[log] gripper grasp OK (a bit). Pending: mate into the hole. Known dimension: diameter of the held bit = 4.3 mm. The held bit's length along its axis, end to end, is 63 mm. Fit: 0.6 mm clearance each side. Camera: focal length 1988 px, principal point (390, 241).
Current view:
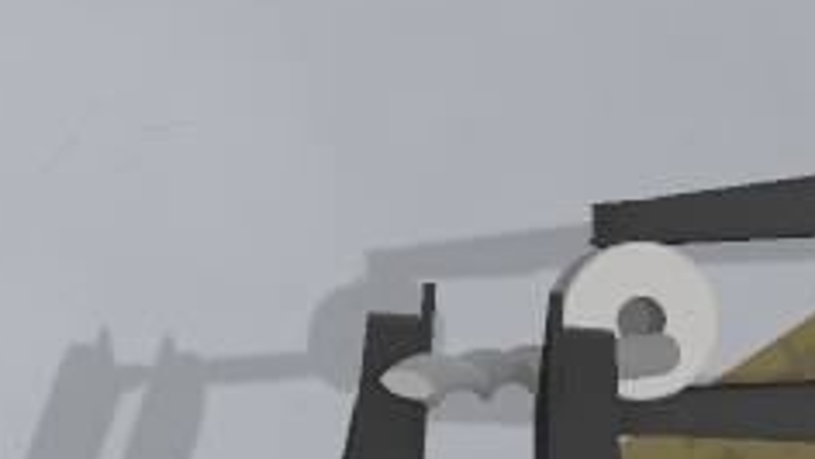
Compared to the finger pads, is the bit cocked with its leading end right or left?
right

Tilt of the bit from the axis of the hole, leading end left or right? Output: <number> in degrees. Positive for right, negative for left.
24

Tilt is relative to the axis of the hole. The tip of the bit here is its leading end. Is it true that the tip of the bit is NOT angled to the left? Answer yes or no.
yes

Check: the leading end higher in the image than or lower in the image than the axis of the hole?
lower
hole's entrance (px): (641, 320)
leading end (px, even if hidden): (661, 353)
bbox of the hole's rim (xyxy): [616, 296, 665, 345]
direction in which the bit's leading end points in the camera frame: [0.42, 0.02, 0.91]

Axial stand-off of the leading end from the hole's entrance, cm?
Hard to tell when looking along the axis: probably 1.80 to 4.20 cm. A look from the side would settle it.
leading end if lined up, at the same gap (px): (663, 323)
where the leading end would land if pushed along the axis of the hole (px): (639, 348)
